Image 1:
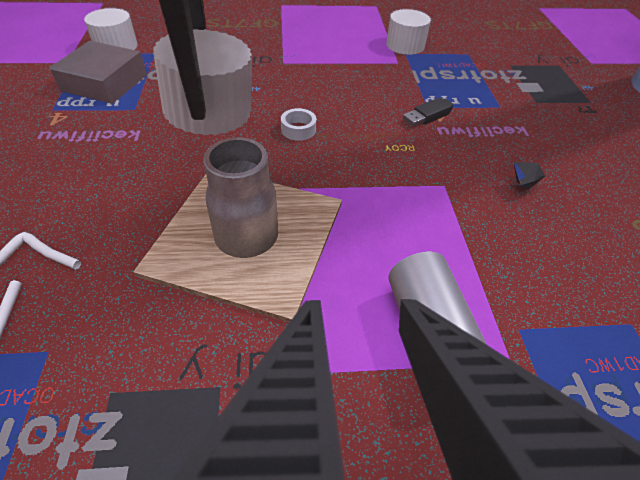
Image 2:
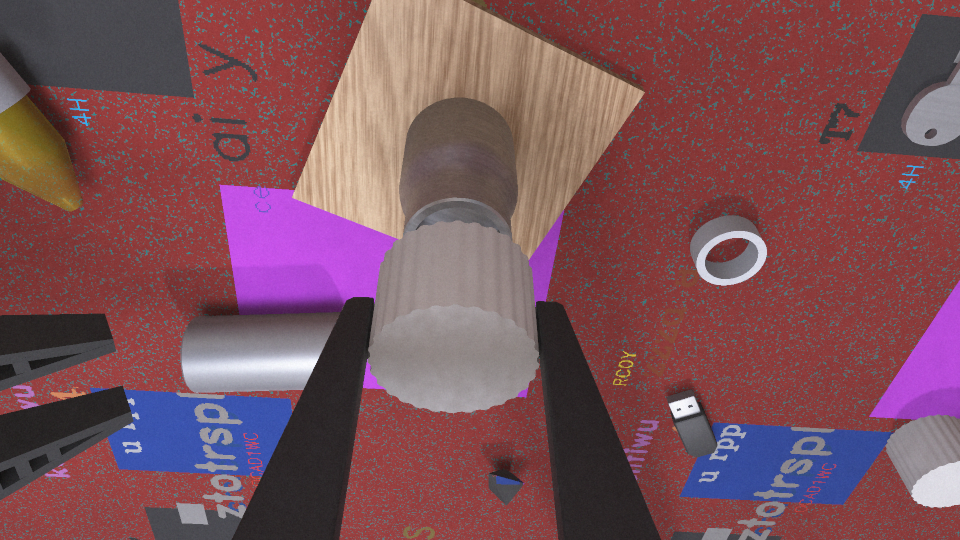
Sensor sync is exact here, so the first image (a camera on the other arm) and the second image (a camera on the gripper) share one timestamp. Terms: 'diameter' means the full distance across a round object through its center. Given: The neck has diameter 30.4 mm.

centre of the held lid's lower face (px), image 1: (207, 109)
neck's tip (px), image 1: (235, 155)
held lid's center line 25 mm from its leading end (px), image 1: (203, 52)
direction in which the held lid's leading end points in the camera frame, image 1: [-0.13, 0.65, 0.75]
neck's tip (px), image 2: (457, 245)
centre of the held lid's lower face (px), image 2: (455, 279)
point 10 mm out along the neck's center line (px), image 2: (456, 267)
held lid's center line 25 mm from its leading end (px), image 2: (453, 361)
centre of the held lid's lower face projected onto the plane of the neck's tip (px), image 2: (457, 217)
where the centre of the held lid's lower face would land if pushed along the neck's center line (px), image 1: (216, 157)
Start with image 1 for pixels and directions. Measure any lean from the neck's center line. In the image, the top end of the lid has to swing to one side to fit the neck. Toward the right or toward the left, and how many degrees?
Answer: Toward the left, 5°
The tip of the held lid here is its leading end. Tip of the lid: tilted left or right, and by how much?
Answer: Left by 5°
